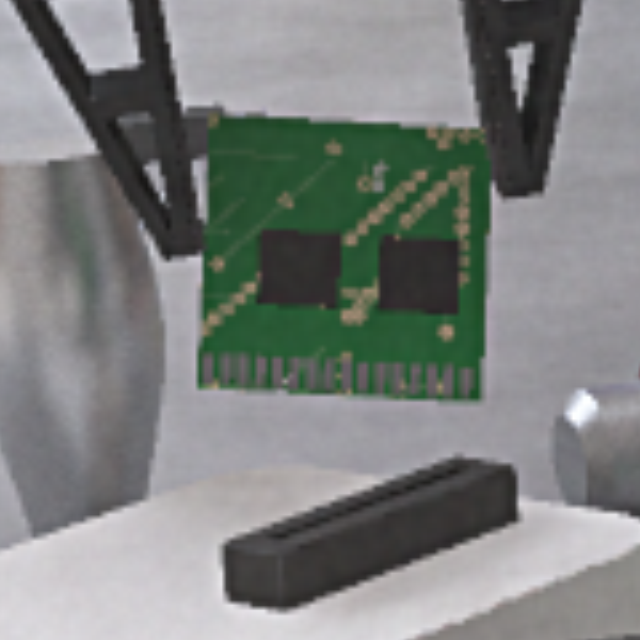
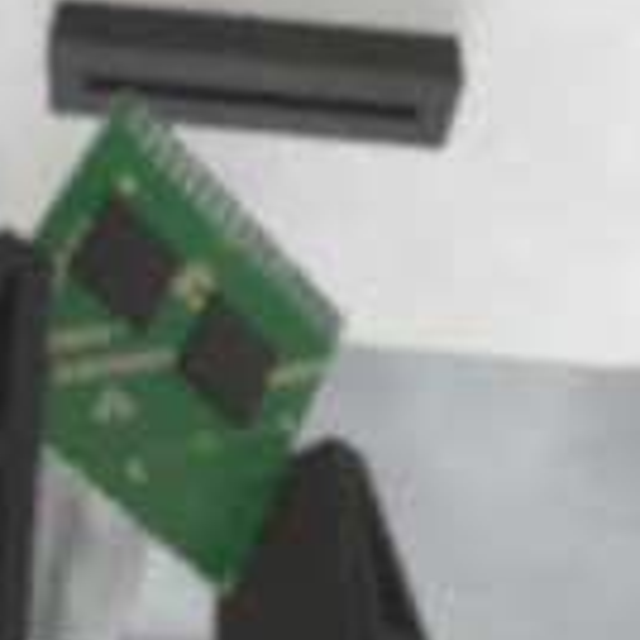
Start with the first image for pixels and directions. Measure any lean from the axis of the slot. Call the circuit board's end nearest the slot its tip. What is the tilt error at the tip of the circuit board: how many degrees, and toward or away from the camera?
20° toward the camera
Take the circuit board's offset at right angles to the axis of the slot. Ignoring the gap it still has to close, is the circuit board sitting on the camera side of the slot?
No
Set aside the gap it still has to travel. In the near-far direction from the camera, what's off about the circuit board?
It's too far from the camera.
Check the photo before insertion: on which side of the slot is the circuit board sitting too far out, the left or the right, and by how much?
The left, 3 mm
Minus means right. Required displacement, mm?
-3 mm
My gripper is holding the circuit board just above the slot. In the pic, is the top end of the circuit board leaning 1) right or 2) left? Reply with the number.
1
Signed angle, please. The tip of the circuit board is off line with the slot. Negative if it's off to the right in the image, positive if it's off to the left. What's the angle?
8°
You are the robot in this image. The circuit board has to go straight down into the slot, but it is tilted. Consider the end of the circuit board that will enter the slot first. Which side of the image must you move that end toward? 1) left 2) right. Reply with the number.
2
